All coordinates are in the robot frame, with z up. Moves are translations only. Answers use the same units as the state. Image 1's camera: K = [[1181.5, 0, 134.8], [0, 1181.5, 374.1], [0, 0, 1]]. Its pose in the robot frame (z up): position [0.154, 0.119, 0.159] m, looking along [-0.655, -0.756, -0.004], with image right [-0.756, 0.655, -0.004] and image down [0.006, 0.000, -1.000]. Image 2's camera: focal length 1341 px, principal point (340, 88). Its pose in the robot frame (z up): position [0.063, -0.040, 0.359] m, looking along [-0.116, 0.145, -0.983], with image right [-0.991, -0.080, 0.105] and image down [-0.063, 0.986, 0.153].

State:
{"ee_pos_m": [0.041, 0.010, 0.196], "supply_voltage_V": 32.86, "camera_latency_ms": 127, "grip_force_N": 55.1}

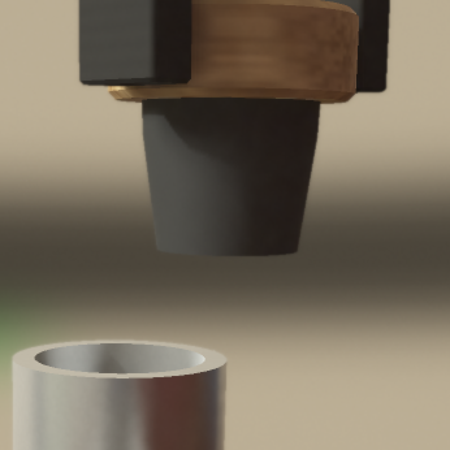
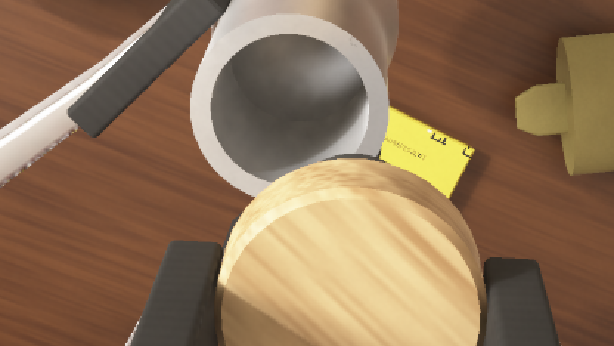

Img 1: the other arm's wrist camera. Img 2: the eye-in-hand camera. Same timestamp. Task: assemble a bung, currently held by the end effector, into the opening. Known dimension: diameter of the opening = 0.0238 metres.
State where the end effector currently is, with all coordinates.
[0.041, 0.010, 0.196]
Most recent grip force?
55.1 N
